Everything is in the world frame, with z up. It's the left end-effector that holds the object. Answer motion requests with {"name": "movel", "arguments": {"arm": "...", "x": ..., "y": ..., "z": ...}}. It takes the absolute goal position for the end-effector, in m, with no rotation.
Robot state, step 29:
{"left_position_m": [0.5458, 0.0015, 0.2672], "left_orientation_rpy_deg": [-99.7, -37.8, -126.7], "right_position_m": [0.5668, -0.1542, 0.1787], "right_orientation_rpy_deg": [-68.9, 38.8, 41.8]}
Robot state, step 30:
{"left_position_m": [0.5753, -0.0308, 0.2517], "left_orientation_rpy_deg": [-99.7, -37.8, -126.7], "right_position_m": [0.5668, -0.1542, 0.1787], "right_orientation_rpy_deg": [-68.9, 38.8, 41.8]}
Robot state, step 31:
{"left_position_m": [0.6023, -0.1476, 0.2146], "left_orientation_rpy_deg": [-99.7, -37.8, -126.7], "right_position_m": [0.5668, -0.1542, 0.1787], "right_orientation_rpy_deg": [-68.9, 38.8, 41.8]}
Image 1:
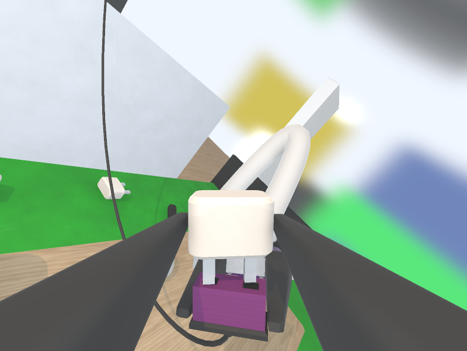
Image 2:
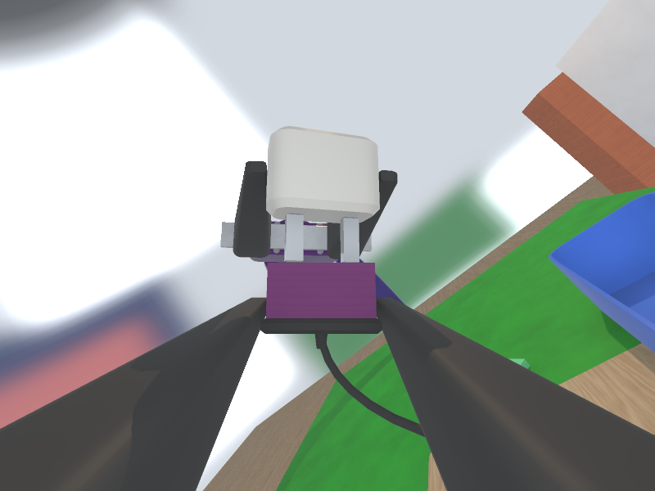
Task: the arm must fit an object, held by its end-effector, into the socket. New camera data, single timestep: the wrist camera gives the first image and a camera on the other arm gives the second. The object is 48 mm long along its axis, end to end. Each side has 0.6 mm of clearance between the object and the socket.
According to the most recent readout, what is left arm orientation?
[-99.7, -37.8, -126.7]
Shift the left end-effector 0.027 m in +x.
{"name": "movel", "arguments": {"arm": "left", "x": 0.6293, "y": -0.1476, "z": 0.2146}}
